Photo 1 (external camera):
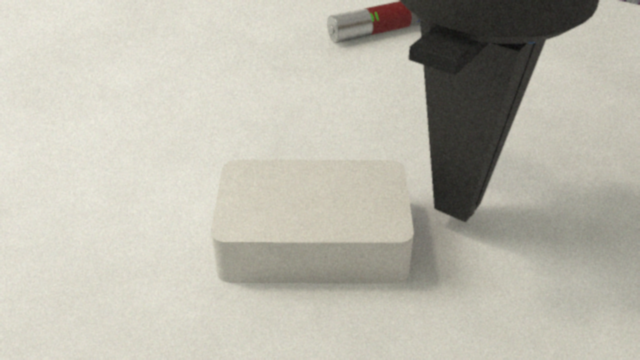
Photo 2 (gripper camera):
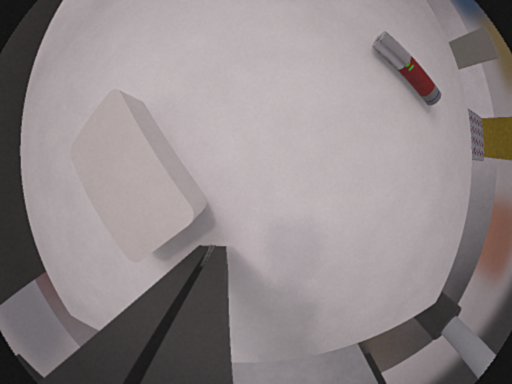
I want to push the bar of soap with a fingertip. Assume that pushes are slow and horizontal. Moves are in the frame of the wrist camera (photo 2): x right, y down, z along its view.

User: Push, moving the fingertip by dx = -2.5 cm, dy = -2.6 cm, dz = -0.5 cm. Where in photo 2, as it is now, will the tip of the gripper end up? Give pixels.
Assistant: (168, 212)

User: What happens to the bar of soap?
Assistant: It slides along with almost no turn.
